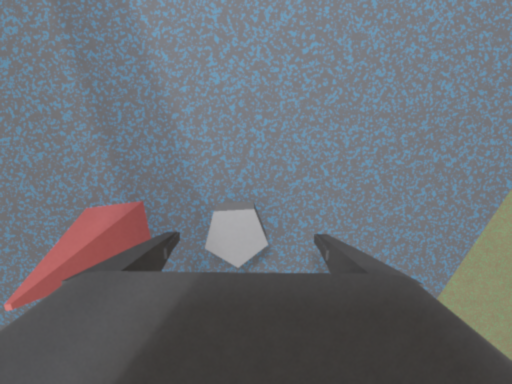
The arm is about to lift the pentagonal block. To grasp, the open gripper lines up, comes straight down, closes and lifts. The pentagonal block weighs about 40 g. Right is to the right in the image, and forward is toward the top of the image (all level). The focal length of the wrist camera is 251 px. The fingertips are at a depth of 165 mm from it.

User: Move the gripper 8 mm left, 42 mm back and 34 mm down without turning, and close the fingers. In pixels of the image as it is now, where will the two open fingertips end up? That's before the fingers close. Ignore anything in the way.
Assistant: [184, 270] and [291, 271]

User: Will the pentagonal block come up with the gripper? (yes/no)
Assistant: no

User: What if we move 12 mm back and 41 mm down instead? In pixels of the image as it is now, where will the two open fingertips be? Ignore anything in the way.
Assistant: [194, 231] and [300, 233]

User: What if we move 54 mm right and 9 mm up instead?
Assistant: [263, 240] and [401, 242]

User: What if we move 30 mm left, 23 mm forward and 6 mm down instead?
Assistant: [134, 199] and [268, 202]

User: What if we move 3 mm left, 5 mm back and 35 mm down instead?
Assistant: [188, 226] and [298, 227]
